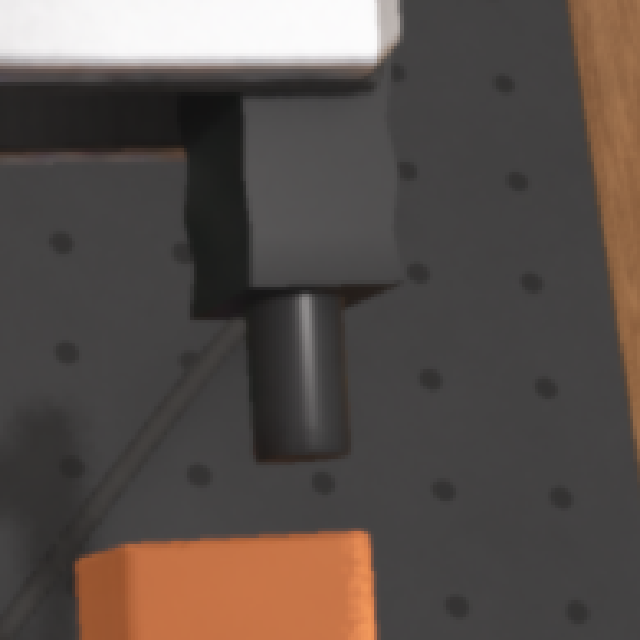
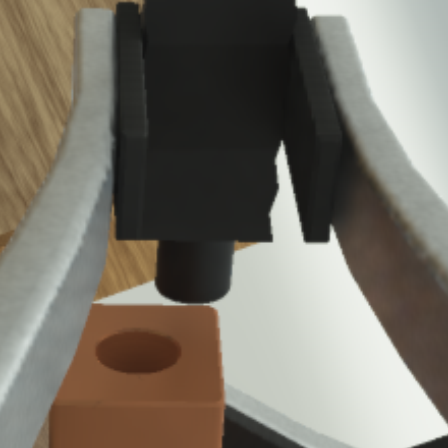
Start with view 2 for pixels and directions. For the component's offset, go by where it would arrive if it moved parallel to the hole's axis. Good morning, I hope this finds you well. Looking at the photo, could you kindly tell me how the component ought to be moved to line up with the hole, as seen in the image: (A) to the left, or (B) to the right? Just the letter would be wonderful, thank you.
A

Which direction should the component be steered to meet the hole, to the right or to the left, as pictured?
It should be steered to the left.

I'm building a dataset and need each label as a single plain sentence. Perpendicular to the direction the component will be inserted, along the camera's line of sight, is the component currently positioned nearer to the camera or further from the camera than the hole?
It is positioned further from the camera.

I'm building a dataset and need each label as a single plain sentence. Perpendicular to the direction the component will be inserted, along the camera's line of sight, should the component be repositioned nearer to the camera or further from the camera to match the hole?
It should be repositioned nearer to the camera.

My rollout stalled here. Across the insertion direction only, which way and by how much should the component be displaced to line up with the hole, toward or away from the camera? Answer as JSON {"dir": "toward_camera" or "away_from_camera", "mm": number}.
{"dir": "toward_camera", "mm": 5.1}
